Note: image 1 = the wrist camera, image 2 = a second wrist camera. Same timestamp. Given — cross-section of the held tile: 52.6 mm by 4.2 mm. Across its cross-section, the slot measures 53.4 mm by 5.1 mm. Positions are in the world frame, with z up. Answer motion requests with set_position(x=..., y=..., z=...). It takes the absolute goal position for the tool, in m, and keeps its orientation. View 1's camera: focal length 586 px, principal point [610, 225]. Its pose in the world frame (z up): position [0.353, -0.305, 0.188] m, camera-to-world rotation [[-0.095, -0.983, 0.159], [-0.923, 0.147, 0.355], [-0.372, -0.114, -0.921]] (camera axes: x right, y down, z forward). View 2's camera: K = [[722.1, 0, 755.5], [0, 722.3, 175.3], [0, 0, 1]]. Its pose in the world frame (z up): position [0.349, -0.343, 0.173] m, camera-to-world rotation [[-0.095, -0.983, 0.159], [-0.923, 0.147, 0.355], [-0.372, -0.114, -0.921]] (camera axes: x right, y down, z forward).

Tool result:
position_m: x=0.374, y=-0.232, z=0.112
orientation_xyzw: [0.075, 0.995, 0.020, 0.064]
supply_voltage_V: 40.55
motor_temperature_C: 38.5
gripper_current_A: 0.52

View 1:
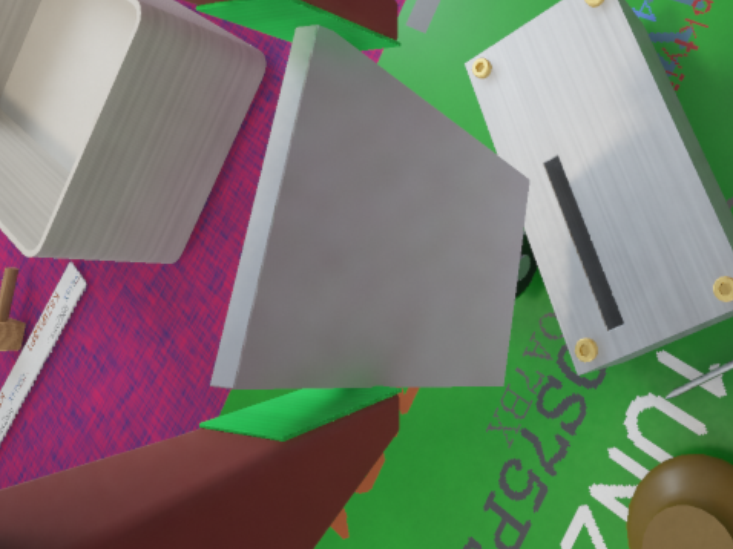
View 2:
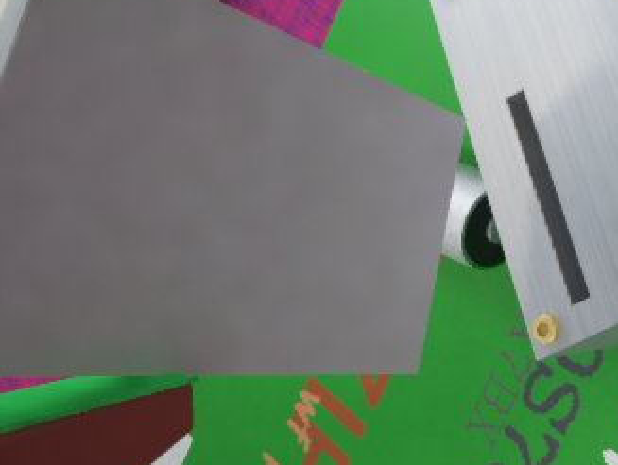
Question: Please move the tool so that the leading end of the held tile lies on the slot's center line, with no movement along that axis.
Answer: set_position(x=0.385, y=-0.243, z=0.112)
